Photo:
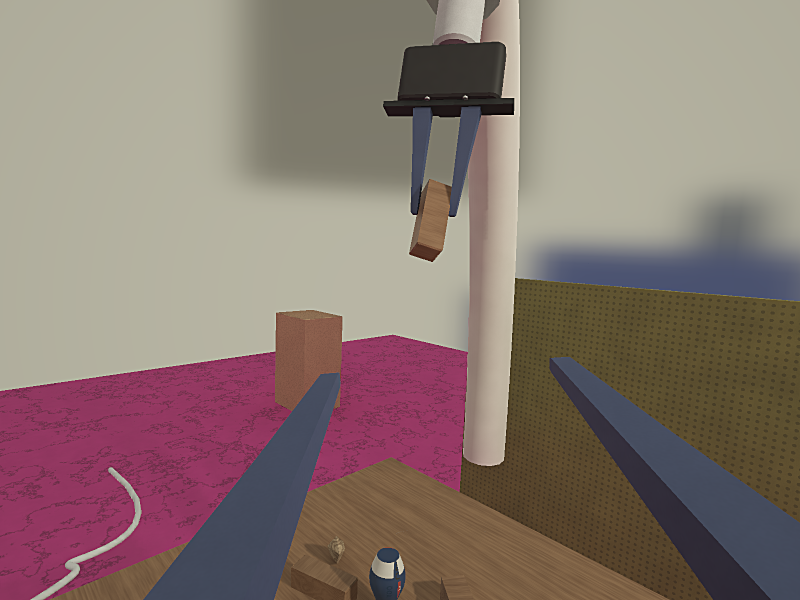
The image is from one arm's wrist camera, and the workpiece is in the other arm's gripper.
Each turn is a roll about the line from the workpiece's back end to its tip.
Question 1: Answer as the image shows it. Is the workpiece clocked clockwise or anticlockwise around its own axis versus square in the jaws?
Clockwise
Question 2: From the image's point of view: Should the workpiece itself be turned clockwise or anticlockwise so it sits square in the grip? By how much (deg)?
28.9 degrees anticlockwise
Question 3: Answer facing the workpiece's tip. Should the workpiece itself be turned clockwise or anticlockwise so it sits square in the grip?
Anticlockwise
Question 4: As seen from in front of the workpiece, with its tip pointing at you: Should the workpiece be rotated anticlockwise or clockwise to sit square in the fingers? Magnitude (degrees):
28.9 degrees anticlockwise
